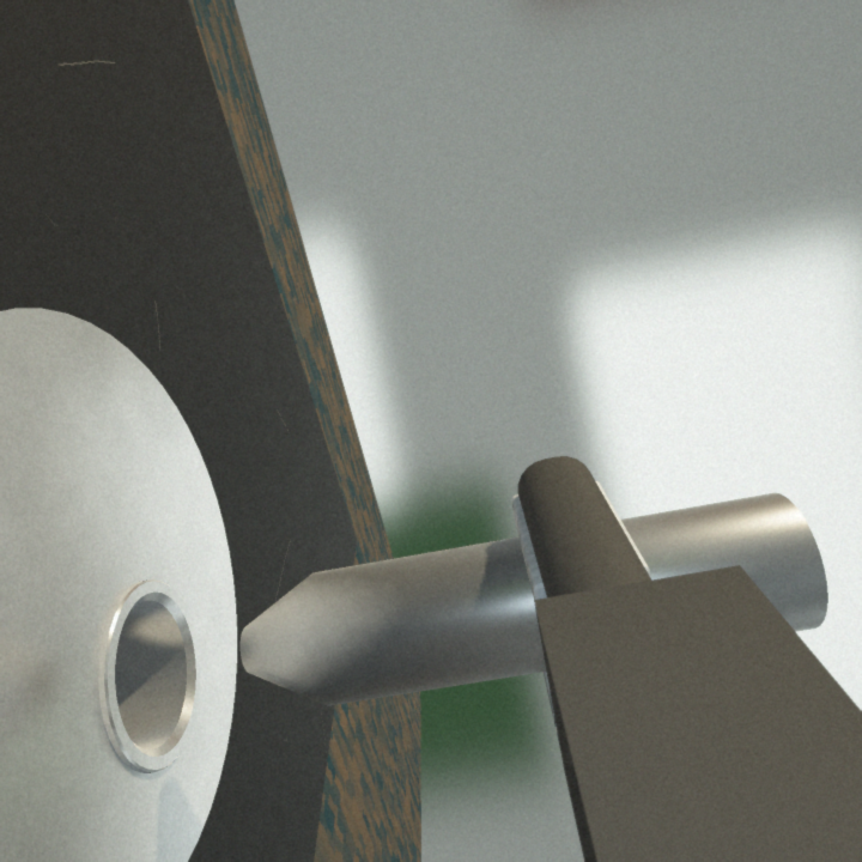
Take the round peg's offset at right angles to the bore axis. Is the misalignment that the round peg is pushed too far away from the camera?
No
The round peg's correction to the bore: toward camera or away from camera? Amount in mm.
Away from camera, 3.0 mm.
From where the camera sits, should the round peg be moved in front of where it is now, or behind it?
behind
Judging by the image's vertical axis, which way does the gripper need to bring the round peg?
Down
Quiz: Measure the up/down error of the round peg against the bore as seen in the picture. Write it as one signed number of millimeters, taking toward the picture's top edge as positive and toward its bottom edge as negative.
+1.3 mm
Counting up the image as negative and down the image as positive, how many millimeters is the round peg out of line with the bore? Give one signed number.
-1.3 mm
